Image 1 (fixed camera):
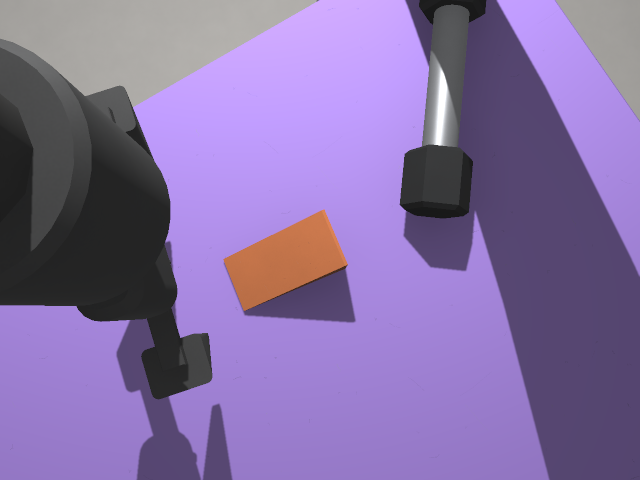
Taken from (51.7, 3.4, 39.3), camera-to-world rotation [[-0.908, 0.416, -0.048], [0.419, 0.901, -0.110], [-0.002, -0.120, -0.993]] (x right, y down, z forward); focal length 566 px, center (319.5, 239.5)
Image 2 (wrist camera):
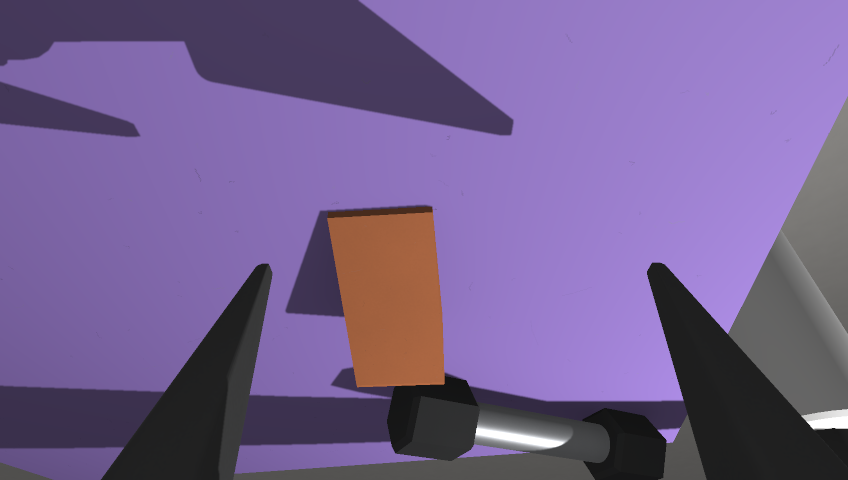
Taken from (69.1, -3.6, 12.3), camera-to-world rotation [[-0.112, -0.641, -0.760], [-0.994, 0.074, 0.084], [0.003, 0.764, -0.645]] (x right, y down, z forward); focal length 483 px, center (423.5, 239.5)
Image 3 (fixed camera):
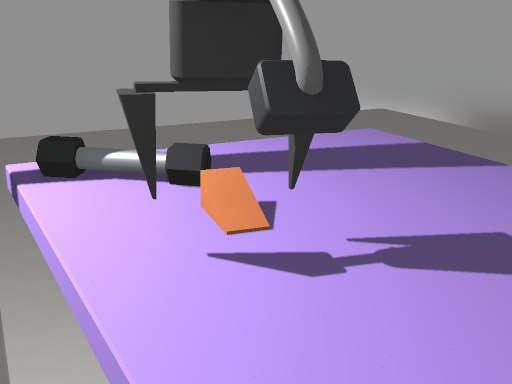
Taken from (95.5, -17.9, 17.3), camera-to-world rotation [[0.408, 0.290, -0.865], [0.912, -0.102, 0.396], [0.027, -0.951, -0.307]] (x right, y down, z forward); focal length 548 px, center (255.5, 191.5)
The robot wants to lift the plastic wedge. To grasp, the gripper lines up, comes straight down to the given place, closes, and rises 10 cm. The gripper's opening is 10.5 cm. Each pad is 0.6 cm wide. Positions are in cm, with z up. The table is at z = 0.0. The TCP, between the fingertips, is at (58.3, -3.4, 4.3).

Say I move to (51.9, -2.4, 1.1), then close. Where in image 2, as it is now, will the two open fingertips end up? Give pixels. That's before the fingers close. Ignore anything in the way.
(315, 300) and (564, 299)

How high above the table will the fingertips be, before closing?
1.1 cm

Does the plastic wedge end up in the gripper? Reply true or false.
true

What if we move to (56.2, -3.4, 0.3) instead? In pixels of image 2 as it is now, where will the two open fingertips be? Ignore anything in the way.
(313, 215) and (602, 214)

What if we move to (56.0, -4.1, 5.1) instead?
(314, 335) and (661, 334)

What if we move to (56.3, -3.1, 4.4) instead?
(283, 311) and (624, 309)

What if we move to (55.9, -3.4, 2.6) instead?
(305, 271) and (617, 270)

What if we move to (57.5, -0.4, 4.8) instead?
(175, 308) and (539, 307)

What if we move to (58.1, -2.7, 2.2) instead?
(263, 220) and (601, 218)
